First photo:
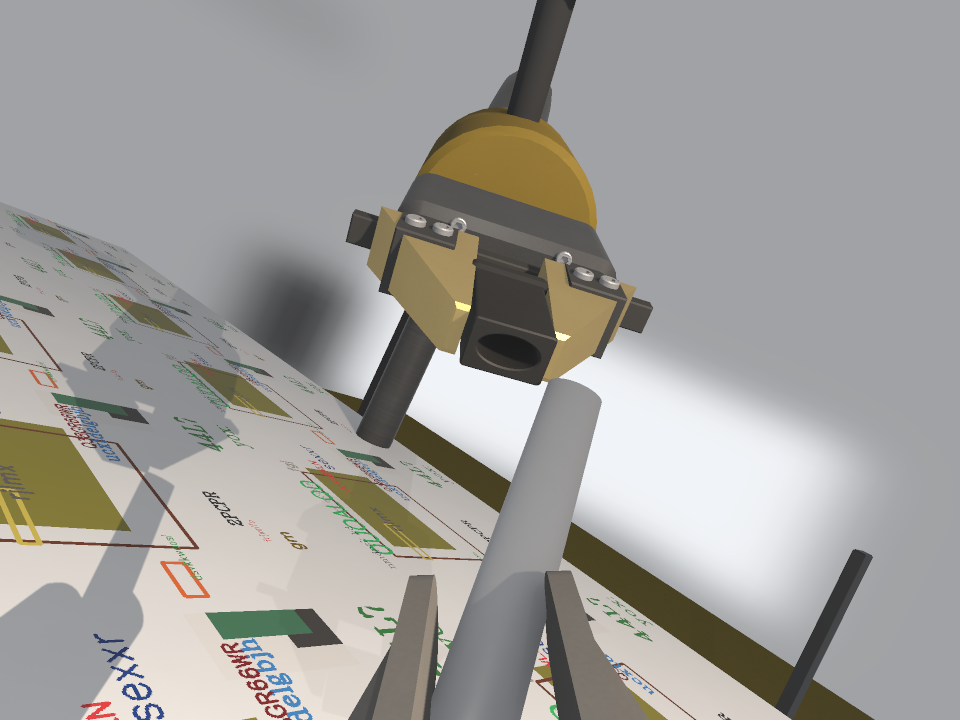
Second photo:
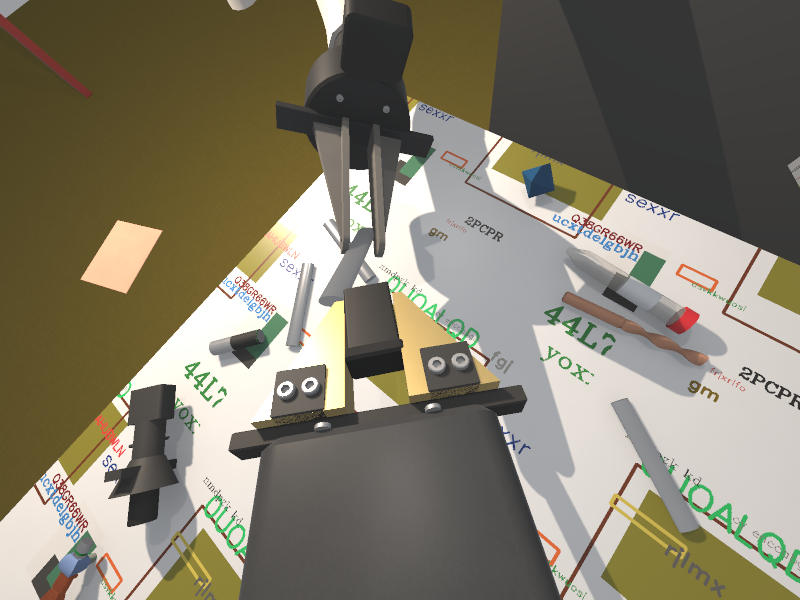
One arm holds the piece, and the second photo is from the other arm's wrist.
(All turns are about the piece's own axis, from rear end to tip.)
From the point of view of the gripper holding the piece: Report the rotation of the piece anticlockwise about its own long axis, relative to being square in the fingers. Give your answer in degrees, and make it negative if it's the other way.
-18
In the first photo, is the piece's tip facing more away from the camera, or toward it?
away
